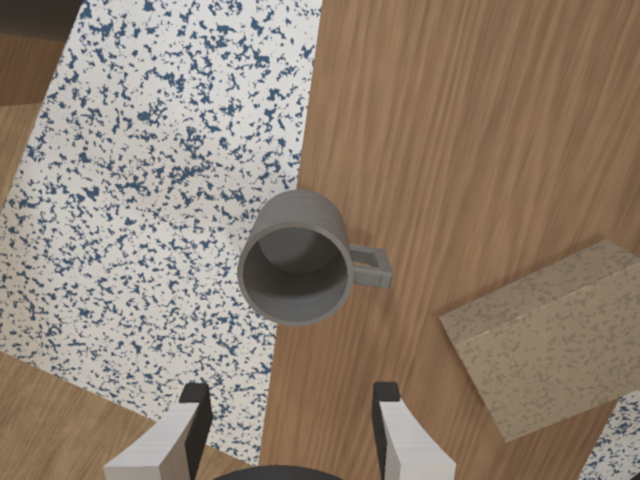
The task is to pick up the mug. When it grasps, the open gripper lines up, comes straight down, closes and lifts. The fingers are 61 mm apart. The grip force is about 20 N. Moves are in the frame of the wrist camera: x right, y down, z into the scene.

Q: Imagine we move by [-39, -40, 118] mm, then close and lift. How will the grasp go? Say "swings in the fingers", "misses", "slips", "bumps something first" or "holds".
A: holds

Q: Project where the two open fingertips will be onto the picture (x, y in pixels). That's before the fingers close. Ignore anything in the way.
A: [198, 272] and [291, 271]

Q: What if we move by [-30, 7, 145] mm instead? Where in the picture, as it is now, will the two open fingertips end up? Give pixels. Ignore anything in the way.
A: [222, 333] and [306, 333]

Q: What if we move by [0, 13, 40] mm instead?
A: [233, 397] and [361, 396]

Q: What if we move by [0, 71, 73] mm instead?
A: [245, 478] and [355, 477]

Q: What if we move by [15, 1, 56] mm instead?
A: [268, 361] and [386, 360]
